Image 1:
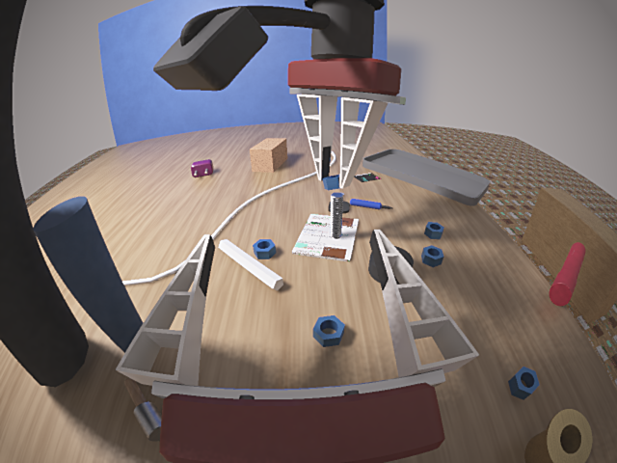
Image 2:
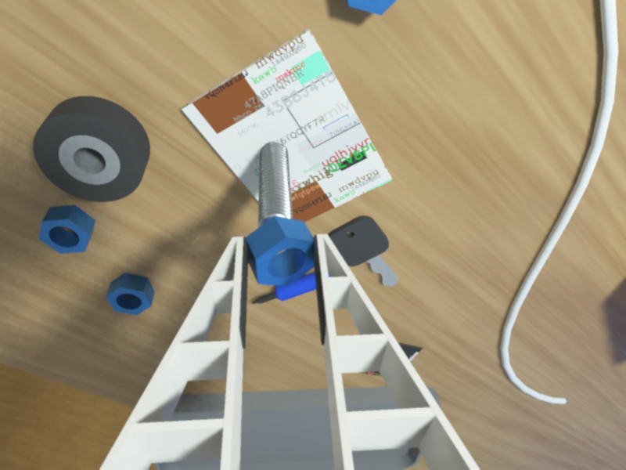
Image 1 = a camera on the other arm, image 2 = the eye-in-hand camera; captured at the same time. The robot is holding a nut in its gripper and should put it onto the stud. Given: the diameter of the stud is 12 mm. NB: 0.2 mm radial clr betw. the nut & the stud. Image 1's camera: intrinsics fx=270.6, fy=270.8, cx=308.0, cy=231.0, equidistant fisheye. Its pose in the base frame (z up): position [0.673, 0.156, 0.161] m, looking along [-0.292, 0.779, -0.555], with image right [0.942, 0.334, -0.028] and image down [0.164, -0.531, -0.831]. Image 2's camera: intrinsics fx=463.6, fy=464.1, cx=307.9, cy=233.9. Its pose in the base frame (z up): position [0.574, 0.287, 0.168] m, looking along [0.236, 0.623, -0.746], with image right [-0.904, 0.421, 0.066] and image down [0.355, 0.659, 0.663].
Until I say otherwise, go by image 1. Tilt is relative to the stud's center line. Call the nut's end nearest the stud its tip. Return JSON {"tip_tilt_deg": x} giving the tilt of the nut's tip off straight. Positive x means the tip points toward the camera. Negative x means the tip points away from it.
{"tip_tilt_deg": 15}
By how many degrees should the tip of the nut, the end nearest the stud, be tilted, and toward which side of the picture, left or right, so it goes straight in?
13° to the left
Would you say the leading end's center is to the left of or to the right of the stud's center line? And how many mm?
1.0 mm left
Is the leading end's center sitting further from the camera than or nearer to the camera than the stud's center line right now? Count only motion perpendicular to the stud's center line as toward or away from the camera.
Nearer
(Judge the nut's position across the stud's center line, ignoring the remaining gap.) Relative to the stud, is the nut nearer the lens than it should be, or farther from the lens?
Nearer
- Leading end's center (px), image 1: (336, 187)
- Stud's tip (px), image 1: (337, 194)
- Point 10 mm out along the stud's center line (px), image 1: (337, 185)
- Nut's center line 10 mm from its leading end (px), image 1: (333, 176)
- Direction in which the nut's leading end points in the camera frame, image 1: [0.23, 0.93, 0.30]
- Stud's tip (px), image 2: (275, 228)
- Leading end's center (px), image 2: (275, 241)
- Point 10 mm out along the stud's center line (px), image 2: (275, 248)
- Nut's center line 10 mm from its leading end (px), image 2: (286, 262)
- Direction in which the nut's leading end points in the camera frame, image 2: [-0.39, -0.65, 0.65]
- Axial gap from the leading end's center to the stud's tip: 8.2 mm
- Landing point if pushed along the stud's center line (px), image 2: (275, 224)
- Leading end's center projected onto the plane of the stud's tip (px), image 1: (336, 195)
